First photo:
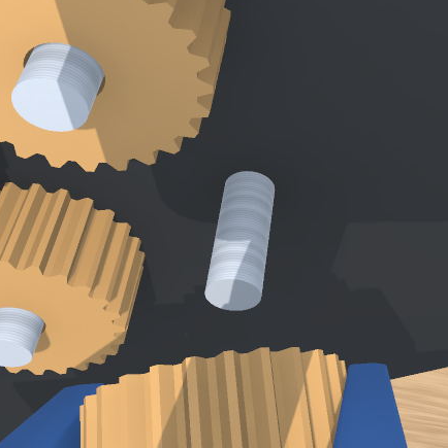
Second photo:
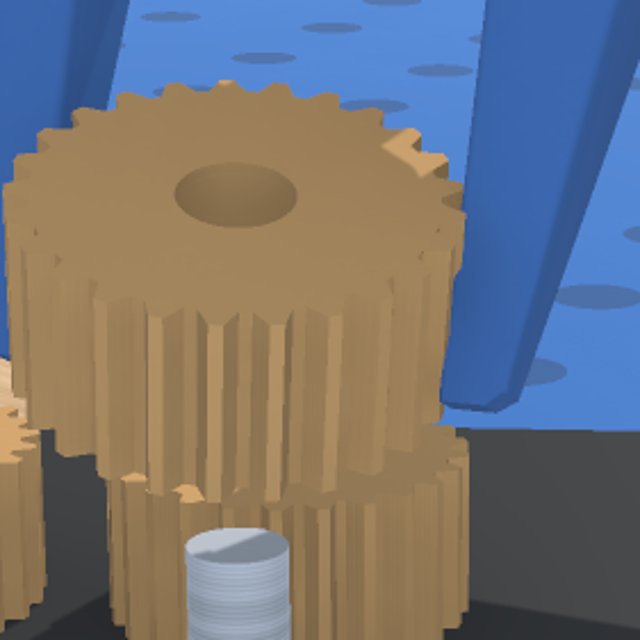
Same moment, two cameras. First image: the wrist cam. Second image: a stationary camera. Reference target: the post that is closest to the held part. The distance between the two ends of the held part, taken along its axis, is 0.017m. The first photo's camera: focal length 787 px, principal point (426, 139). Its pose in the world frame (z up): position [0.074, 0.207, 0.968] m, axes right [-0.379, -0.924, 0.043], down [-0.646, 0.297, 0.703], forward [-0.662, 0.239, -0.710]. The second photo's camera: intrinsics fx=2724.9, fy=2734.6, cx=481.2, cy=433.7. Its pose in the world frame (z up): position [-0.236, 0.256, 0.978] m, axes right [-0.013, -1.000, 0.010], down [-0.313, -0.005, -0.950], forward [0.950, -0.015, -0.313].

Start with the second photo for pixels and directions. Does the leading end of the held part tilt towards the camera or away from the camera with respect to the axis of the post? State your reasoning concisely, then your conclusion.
If it were straight, the held part would be seen about 73° from end-on
It's seen about 55° from end-on
Its back end leans 73 - 55 = 18° towards the camera, so its leading end points away from the camera
So: away
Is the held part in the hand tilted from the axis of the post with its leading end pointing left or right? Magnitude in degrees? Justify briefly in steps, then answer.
Leading end at (233, 366)
10 mm back along its center line: (235, 267)
If it were straight, that would be at (231, 251)
The difference has a component of 3.5 px right
At about 12.1 px/mm, that's 3.5 / 12.1 = 0.3 mm
Its back end leans asin(0.3 / 10) = 2° that way, so its leading end points left
So: 2° left
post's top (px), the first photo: (233, 295)
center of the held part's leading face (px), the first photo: (219, 388)
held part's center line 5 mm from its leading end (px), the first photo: (222, 423)
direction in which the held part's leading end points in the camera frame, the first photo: [-0.21, -0.85, 0.48]
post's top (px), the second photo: (237, 545)
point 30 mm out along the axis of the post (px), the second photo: (230, 205)
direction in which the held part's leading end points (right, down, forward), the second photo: [-0.07, 0.80, 0.60]
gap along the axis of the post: 16.2 mm
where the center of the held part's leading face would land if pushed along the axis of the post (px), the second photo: (236, 545)
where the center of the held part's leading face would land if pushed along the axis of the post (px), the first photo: (233, 295)
